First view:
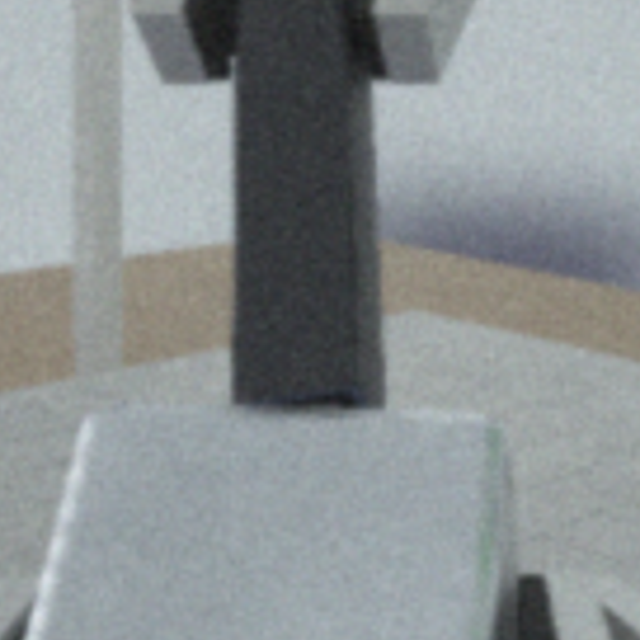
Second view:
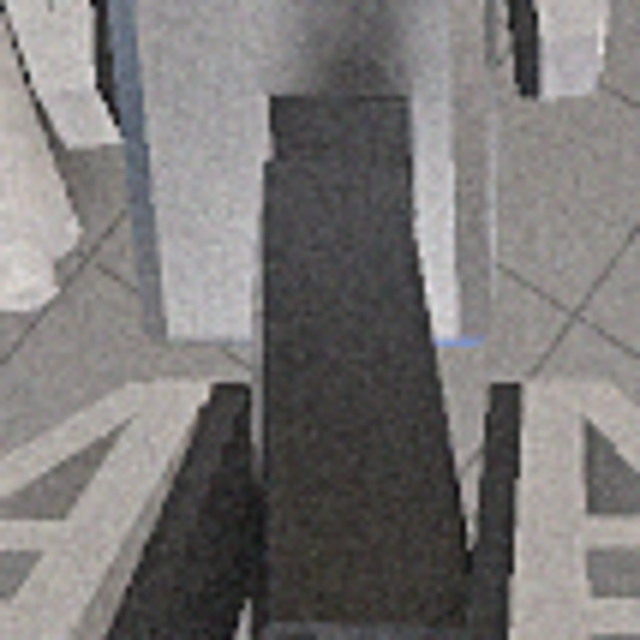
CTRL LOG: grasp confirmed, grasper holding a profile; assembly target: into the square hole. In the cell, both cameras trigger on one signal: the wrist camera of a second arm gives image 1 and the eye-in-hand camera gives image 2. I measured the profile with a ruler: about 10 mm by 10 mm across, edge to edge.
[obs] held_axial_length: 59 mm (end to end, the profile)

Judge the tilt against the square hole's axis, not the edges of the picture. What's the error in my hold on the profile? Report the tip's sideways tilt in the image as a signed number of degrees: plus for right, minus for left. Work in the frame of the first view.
9°
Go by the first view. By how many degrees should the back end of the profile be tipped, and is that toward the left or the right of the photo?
9°, toward the right.
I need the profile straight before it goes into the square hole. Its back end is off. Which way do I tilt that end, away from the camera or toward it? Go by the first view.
Away from the camera.
